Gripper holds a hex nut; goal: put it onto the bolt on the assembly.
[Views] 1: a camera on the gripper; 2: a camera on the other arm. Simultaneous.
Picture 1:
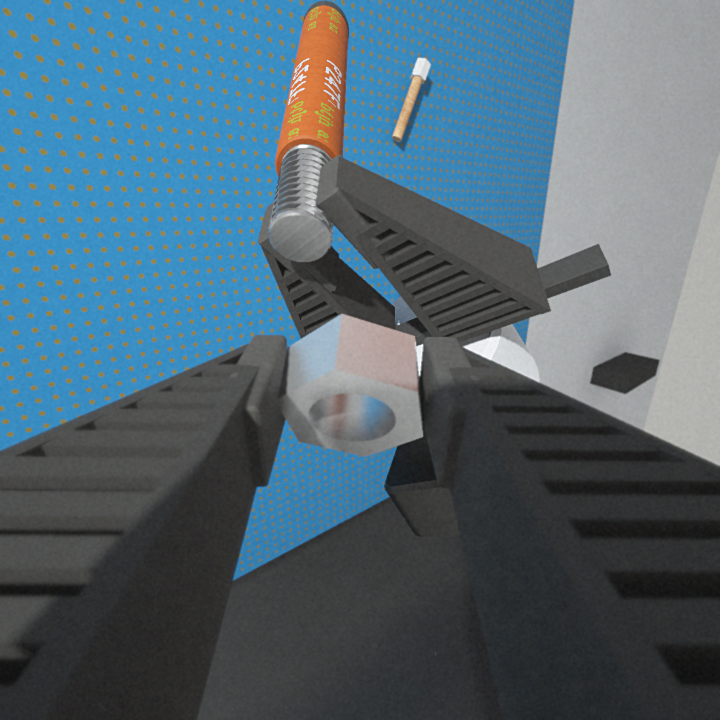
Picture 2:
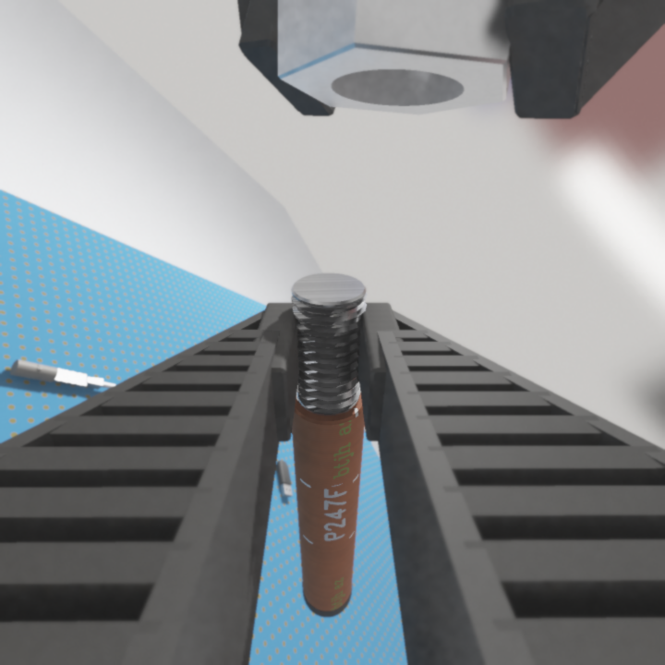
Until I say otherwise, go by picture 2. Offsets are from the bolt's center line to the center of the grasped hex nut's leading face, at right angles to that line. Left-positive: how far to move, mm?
9.2 mm

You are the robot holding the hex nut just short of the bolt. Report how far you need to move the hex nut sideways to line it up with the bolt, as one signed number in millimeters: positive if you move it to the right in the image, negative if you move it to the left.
-9.2 mm

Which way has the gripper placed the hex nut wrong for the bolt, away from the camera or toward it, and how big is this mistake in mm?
Toward the camera, 11.9 mm.

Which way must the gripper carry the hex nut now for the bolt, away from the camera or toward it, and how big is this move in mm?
Away from the camera, 11.9 mm.

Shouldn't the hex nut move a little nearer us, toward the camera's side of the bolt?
No

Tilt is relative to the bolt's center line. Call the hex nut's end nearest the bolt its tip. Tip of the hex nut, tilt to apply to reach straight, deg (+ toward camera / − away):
-10°

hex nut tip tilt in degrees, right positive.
-2
